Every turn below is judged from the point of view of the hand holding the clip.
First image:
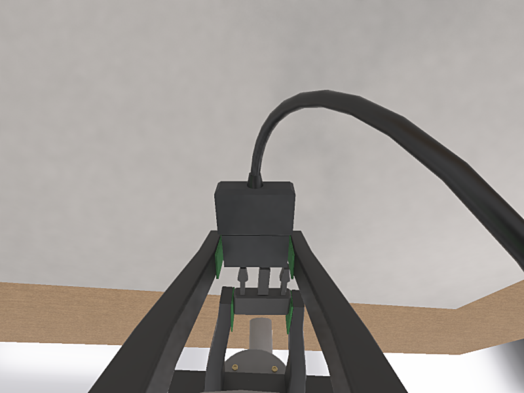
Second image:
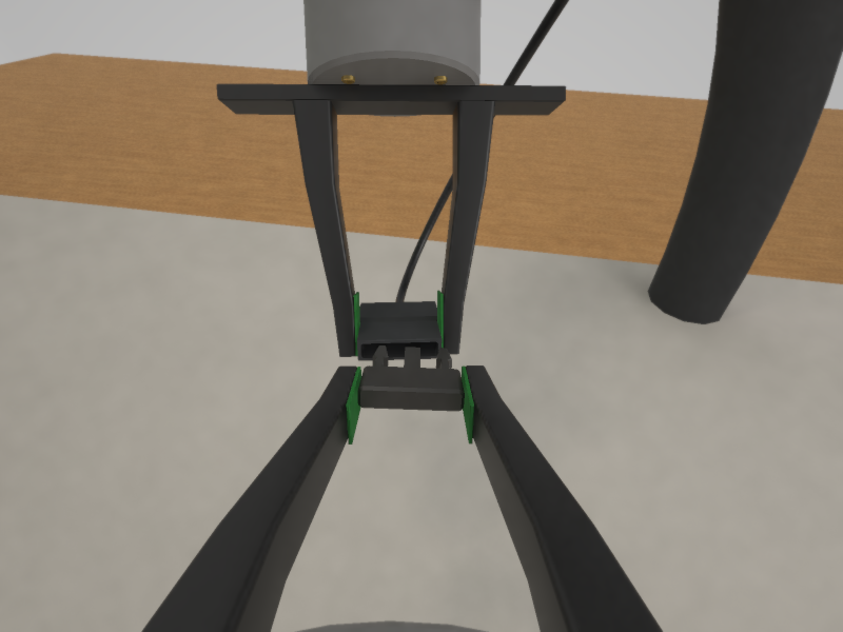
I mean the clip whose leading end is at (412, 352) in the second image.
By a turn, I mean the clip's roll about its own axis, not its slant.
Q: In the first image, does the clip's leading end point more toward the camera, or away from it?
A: toward
